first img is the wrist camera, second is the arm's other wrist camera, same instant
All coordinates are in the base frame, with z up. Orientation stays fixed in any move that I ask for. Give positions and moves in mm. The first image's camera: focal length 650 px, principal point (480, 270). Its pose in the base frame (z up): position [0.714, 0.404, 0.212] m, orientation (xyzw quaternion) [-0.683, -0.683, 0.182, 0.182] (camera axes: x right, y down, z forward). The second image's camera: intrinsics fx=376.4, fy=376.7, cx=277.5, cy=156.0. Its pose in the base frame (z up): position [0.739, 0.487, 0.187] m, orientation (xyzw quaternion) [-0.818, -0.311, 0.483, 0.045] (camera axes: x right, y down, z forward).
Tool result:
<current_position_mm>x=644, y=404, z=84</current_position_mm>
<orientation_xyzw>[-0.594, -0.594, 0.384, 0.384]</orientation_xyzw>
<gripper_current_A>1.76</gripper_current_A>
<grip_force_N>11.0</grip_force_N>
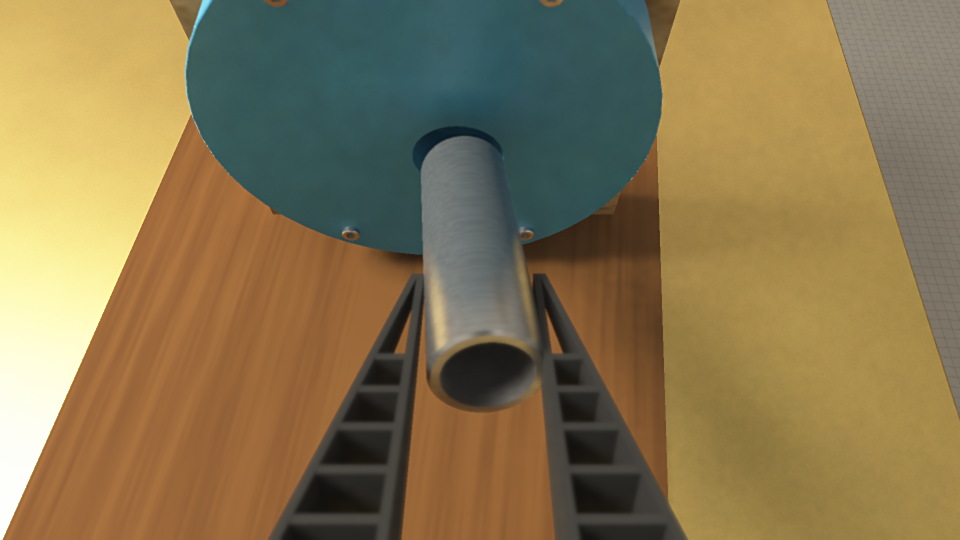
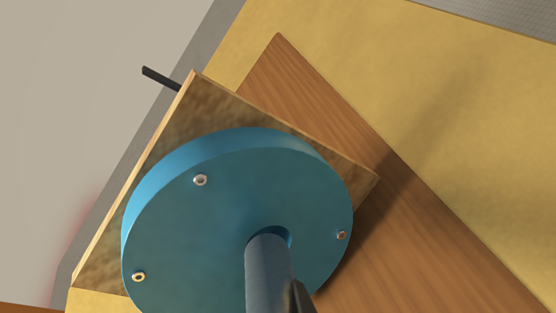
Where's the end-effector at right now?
x=644, y=404, z=84
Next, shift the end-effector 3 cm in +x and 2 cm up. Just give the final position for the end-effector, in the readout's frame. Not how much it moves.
x=674, y=404, z=104
